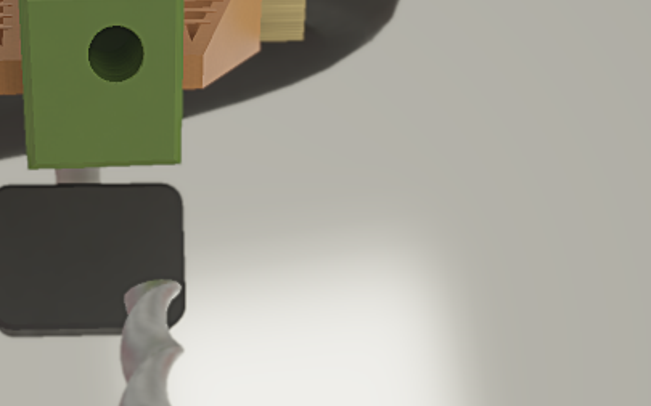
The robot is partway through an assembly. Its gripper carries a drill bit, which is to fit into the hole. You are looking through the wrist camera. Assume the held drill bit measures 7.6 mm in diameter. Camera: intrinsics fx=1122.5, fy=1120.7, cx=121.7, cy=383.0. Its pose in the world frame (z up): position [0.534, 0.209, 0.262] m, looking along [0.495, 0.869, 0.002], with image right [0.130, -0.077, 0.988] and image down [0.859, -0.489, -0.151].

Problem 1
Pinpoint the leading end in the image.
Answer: x=152, y=292
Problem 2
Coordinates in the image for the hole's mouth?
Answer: x=115, y=54
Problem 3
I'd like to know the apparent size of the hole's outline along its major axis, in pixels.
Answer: 57
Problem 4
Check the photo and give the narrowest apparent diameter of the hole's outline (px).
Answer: 55
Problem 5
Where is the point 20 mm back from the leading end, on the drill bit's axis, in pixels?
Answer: x=152, y=359
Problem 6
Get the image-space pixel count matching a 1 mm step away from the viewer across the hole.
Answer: 5.9
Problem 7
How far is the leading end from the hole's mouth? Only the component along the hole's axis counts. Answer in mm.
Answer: Unclear when looking along the axis: roughly 60 to 81 mm. A side view would help.
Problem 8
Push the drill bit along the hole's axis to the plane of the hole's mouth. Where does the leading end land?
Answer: x=116, y=146
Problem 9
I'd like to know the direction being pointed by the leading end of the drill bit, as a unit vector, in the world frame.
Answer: [0.06, 0.99, 0.09]
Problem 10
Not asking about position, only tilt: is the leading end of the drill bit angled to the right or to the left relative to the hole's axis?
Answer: right
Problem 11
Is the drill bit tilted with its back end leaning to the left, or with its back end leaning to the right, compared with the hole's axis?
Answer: left
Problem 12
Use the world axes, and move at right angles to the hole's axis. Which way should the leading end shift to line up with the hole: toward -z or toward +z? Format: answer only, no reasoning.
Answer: +z
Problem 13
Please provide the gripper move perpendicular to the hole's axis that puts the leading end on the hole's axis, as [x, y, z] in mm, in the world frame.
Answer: [-16.1, 0.0, 2.1]
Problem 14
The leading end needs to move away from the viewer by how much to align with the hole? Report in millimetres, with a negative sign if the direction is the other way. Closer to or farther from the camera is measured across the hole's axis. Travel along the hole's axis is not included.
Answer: -15.7
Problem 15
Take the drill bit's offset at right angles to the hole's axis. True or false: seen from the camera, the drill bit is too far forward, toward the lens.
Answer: False
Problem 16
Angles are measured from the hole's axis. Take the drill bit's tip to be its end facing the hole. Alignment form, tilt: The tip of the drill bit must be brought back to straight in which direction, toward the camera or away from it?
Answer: The tip must be brought back 4° toward the camera.
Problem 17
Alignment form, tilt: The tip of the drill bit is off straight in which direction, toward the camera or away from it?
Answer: The tip is off straight by 4° away from the camera.
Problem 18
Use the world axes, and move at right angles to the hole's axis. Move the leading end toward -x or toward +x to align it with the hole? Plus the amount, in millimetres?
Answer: 16.1 mm -x
